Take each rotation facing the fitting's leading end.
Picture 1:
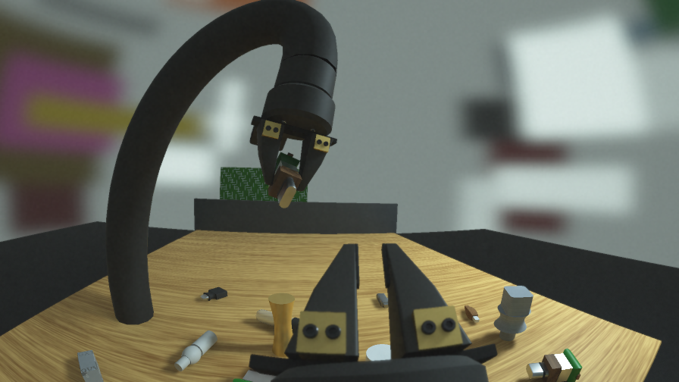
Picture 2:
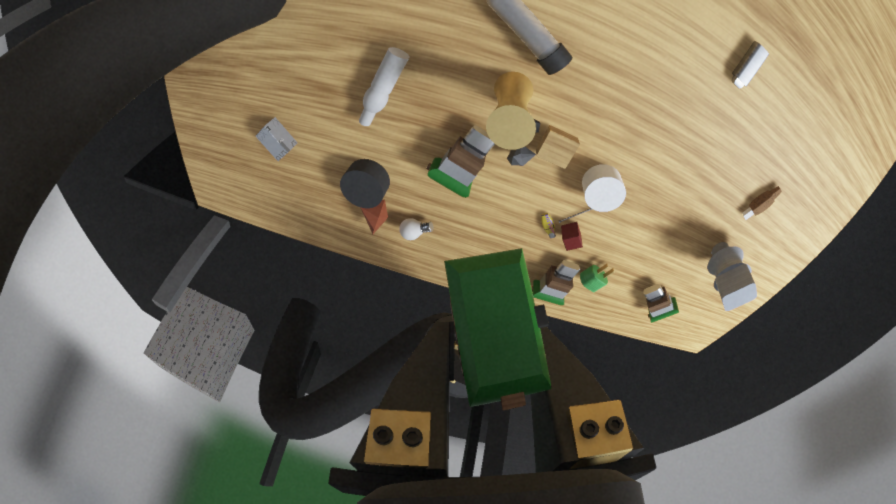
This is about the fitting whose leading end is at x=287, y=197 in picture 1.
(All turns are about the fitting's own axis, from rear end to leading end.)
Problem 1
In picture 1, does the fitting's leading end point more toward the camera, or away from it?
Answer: Toward

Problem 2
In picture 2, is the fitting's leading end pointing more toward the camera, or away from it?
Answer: Away

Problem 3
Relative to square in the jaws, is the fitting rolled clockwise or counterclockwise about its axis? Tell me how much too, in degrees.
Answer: Clockwise, 10°
